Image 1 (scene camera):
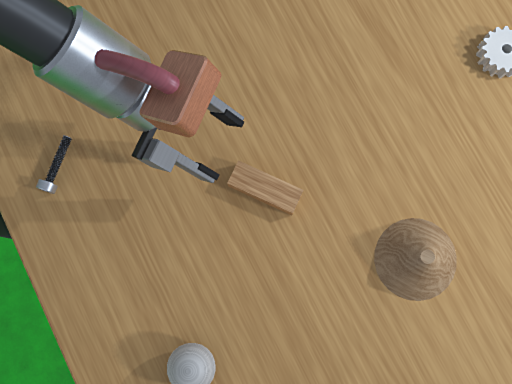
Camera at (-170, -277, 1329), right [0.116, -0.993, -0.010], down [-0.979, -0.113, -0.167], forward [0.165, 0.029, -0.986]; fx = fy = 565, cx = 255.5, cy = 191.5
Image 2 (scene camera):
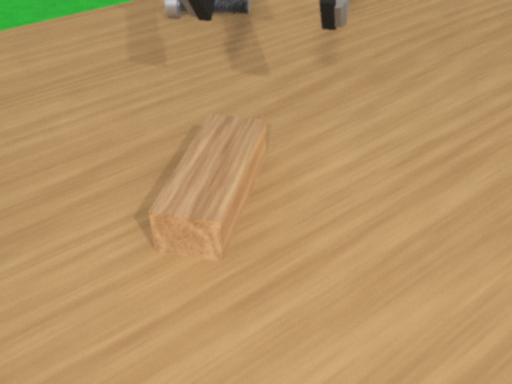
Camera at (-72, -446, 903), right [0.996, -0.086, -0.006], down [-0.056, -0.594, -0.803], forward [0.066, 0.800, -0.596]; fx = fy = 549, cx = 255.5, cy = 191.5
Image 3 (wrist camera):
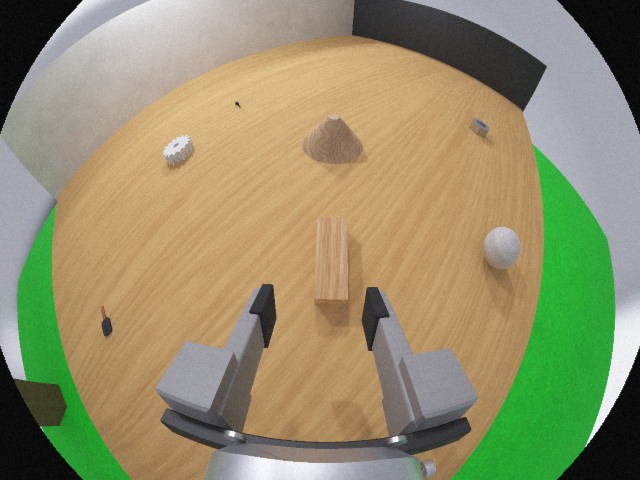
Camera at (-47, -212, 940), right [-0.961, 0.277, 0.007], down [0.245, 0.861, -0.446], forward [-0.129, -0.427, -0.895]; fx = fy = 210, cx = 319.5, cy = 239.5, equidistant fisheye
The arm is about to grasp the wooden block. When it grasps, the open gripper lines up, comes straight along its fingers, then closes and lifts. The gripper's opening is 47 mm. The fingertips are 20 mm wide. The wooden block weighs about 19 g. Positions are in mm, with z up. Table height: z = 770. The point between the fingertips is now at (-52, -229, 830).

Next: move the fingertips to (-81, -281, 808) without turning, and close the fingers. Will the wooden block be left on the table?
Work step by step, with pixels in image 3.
Open fingertips: (305, 227) and (368, 229)
Their height above the table: 38 mm
Way in: clear.
Between the pads: nothing. They close 18 mm short of it.
Answer: Yes.

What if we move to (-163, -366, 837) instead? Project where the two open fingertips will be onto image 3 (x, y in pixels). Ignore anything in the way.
(367, 119) and (412, 125)

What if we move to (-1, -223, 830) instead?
(195, 328) and (273, 340)

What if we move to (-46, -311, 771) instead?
(265, 229) and (314, 230)
